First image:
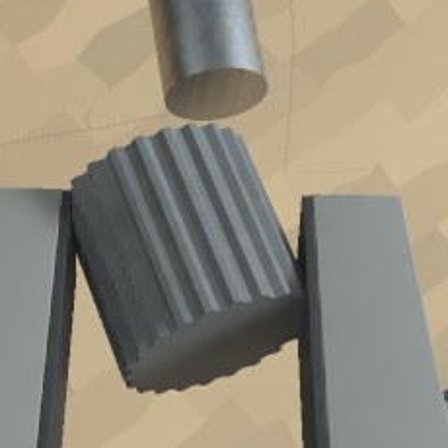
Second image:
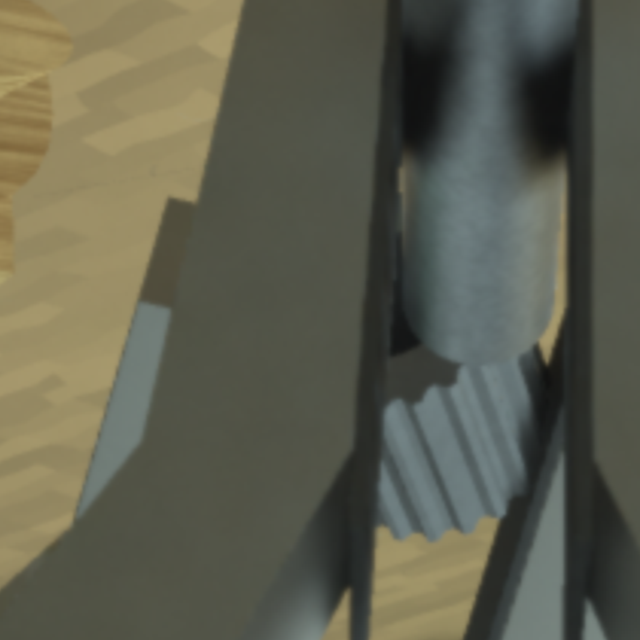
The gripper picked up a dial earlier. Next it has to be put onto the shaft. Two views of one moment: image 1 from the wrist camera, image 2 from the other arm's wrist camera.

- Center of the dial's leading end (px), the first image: (152, 177)
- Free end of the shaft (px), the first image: (216, 94)
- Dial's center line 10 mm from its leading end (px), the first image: (196, 286)
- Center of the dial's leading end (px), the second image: (382, 294)
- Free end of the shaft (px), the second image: (478, 298)
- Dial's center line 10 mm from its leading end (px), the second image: (418, 384)
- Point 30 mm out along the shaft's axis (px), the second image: (469, 545)
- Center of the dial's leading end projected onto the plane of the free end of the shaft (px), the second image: (381, 244)
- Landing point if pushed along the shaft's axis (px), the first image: (143, 119)

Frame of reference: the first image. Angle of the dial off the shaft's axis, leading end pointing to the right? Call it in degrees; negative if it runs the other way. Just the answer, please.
-12.2

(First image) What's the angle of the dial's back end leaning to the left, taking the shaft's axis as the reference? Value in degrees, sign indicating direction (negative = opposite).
-12.2

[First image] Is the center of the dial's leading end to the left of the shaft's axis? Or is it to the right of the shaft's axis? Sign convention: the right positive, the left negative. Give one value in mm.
-6.2

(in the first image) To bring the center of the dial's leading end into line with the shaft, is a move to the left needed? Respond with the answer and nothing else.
No

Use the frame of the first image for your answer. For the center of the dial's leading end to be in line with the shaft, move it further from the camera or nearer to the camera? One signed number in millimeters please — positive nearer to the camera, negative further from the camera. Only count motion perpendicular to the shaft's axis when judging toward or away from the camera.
2.2

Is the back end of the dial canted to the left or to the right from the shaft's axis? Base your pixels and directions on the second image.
Right
